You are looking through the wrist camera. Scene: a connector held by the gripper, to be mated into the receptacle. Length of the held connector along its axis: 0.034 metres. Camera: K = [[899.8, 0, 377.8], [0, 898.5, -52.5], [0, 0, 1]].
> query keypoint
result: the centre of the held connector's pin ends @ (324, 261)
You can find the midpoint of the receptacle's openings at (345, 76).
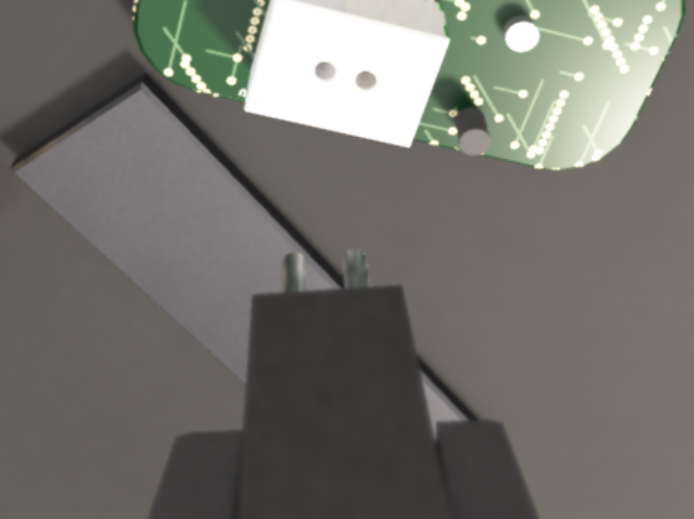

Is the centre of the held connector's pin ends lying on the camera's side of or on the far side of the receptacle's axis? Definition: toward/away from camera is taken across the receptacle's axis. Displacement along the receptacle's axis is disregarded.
Camera's side
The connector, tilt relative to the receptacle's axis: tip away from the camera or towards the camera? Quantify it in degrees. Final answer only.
Away, 12°
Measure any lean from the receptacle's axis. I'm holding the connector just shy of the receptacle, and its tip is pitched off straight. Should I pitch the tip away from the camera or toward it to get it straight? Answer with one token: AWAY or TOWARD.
TOWARD
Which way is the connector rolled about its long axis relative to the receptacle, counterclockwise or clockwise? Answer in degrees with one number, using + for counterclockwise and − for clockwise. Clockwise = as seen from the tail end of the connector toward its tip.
16
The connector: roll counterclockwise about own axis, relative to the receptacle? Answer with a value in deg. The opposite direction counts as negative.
16
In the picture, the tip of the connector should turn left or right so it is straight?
right
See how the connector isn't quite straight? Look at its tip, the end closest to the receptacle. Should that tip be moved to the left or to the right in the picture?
Right
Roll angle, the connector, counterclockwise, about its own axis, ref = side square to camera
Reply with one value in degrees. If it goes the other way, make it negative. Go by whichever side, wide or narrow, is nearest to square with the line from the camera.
-2
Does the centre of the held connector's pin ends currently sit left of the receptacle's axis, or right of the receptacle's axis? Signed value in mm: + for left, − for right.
1.9
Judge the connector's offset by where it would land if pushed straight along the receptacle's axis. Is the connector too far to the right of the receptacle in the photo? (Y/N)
N
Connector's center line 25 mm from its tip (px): (340, 499)
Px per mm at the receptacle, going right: 8.3
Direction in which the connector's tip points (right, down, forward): [-0.10, -0.21, 0.97]
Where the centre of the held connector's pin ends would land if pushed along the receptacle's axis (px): (329, 57)
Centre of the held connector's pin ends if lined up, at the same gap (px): (346, 284)
